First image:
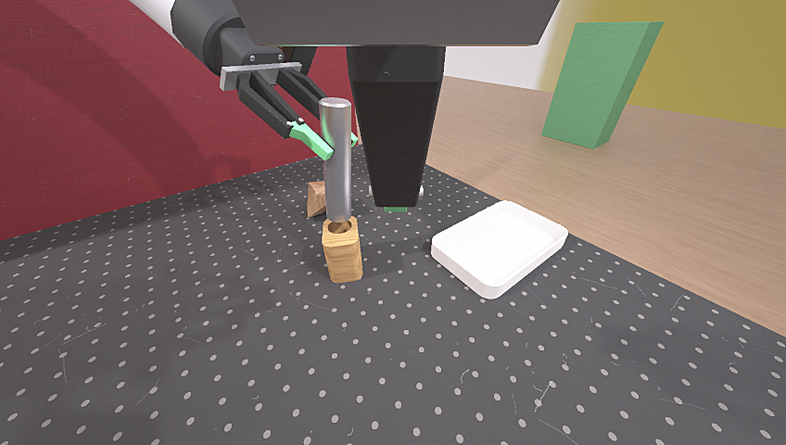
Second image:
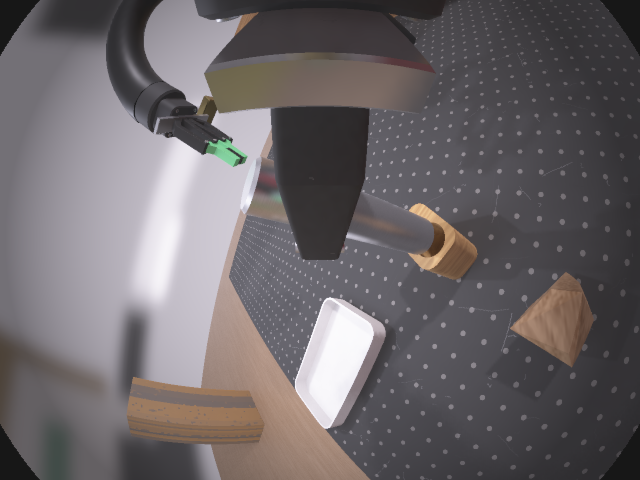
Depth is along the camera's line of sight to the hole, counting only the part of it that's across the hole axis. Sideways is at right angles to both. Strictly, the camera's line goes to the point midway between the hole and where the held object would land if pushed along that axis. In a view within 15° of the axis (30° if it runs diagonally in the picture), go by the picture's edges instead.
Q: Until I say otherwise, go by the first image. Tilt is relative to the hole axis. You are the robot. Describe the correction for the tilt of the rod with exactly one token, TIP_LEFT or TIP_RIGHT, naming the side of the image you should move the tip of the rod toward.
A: TIP_RIGHT
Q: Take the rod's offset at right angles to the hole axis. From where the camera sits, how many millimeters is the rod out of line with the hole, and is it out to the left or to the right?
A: 1 mm, to the right
